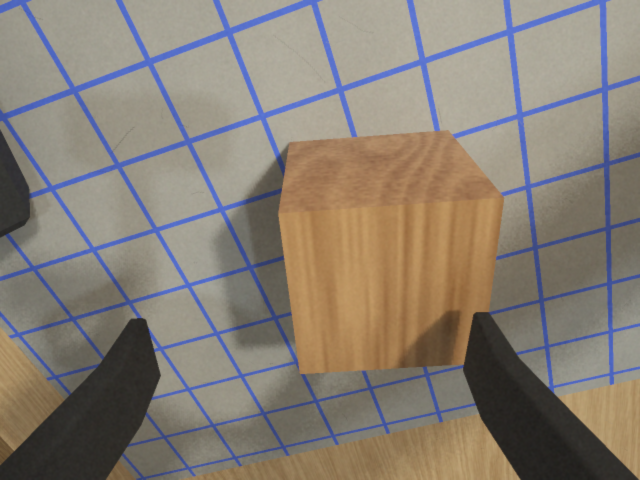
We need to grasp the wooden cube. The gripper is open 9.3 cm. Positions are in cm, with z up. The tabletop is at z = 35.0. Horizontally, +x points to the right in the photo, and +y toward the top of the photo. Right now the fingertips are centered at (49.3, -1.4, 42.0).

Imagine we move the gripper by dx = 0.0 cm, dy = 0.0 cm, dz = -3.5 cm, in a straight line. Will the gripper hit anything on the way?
Yes
